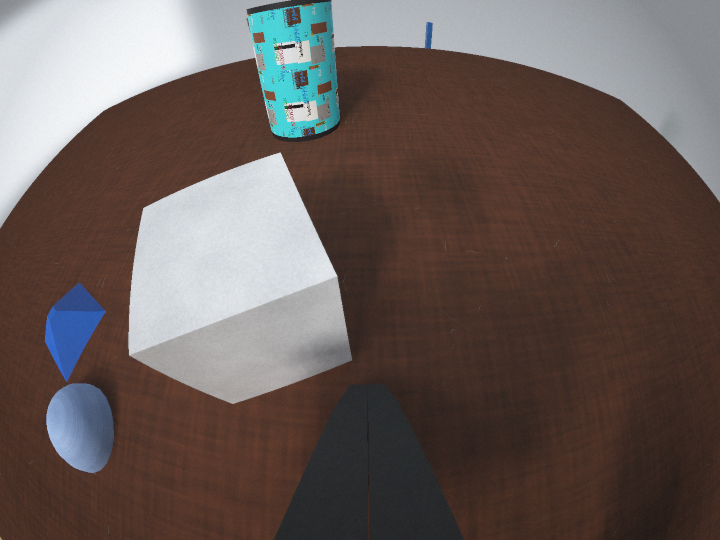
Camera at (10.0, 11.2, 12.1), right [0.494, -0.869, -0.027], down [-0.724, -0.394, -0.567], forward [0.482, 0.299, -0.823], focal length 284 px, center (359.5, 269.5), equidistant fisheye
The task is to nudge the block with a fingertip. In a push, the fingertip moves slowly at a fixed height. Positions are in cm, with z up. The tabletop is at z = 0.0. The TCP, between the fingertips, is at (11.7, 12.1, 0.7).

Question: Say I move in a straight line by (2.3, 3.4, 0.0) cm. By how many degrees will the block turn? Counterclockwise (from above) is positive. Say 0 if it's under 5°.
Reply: 26

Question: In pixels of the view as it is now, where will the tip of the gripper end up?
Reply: (325, 311)

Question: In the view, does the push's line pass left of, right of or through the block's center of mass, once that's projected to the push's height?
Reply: Right of it

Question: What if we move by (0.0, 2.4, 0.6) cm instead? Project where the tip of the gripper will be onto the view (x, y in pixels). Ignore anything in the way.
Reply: (314, 360)
